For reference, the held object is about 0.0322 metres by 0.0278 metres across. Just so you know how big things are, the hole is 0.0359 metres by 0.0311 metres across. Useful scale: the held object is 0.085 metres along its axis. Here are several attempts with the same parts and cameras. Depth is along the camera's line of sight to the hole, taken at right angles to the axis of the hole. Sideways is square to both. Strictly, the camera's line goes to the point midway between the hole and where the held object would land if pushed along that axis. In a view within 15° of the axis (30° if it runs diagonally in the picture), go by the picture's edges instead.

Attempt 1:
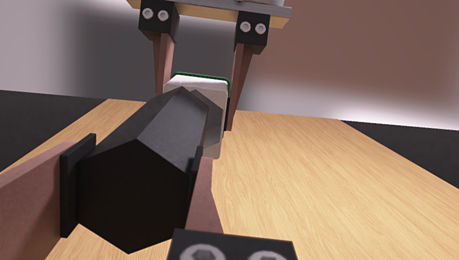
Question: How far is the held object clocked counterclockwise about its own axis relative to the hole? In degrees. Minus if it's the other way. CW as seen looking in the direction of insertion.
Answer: -1
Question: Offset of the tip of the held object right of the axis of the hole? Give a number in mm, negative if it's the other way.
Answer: -7.1
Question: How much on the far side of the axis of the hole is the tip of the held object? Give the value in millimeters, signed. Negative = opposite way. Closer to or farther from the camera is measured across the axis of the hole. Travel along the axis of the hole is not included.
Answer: -2.6
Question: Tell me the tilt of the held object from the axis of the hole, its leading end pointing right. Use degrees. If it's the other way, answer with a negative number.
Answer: 0
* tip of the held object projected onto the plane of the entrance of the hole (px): [182, 112]

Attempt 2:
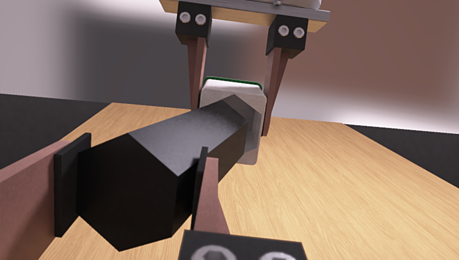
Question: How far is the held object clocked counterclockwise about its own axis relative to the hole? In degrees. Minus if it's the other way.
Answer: 0
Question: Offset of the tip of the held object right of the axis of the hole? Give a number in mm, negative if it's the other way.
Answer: -5.6
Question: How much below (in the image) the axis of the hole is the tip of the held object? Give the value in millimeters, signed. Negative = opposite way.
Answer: -0.8
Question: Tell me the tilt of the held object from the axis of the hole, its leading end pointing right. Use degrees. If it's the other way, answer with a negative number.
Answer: 15
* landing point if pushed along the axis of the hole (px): [219, 126]

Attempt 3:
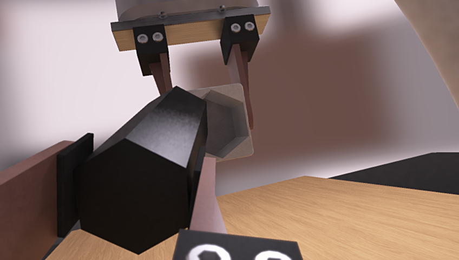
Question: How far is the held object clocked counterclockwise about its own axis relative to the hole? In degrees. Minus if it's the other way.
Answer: -7
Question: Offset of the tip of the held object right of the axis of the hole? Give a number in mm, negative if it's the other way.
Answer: -19.4
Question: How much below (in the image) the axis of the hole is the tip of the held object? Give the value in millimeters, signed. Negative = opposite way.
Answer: -2.3
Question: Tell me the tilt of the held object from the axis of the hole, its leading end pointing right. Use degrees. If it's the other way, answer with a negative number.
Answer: 9
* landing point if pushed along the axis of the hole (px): [178, 119]

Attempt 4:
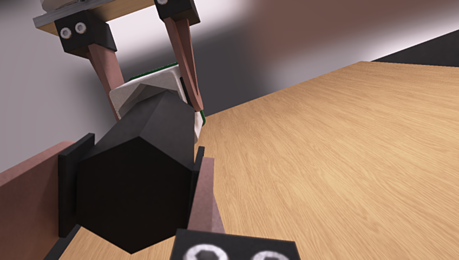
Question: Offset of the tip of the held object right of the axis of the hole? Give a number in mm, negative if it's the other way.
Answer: 5.5
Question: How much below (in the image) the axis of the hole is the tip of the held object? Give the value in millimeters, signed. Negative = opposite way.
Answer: 1.6
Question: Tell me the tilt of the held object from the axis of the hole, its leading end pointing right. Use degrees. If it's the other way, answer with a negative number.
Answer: -5
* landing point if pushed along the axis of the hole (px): [165, 120]

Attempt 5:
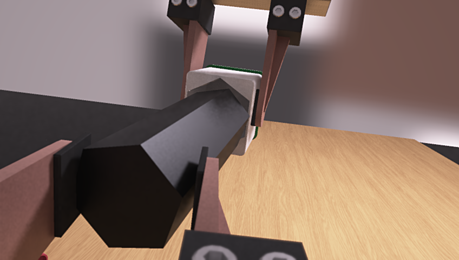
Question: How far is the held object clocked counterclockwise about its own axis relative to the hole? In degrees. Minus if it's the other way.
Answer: -15
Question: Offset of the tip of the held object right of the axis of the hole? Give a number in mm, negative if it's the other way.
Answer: 1.4
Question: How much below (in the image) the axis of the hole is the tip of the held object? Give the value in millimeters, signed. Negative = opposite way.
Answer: 1.7
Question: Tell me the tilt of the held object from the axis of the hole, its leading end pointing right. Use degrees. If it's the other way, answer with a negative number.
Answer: 3
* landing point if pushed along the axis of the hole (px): [218, 117]

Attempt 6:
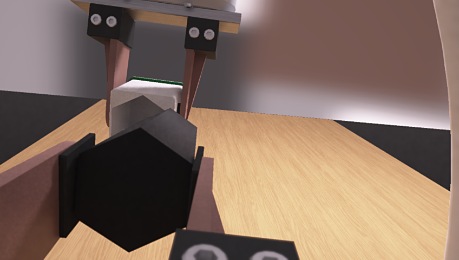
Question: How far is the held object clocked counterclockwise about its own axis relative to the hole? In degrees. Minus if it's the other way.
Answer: 0
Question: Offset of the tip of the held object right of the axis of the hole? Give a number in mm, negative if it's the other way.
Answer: 16.2
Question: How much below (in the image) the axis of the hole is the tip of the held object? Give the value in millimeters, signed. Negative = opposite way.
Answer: 2.4
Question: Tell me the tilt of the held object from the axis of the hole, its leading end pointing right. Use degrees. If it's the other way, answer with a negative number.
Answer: -4
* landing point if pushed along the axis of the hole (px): [171, 132]
